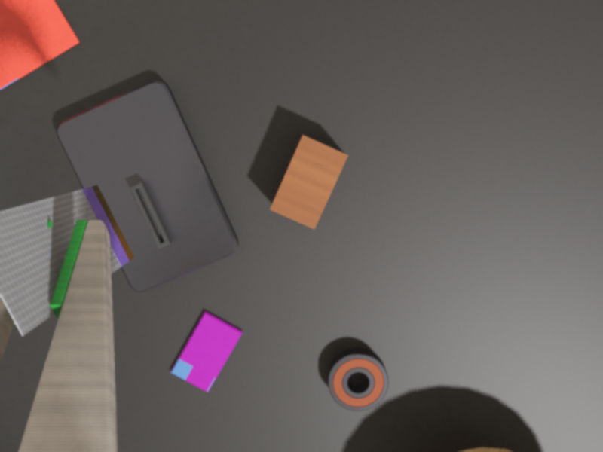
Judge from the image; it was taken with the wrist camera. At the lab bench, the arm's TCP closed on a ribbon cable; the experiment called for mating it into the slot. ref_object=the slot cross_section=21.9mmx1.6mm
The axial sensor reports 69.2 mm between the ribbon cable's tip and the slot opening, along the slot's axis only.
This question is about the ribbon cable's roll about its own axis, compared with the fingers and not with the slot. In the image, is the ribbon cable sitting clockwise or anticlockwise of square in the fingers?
anticlockwise

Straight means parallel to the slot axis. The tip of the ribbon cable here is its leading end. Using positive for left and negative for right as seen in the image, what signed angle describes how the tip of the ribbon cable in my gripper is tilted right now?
-2.0°

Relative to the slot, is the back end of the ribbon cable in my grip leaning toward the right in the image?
No

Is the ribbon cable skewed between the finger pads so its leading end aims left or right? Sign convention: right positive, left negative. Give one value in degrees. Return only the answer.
2.0

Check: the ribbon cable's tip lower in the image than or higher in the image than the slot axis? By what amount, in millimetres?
Higher, 7.8 mm
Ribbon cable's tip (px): (115, 221)
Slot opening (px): (149, 215)
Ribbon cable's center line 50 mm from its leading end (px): (20, 266)
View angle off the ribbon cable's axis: 21.0 deg
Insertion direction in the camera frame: [0.00, -0.15, 0.99]
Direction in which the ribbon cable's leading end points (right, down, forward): [0.04, -0.17, 0.99]
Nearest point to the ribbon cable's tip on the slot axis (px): (83, 251)
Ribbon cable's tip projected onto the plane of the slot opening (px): (172, 194)
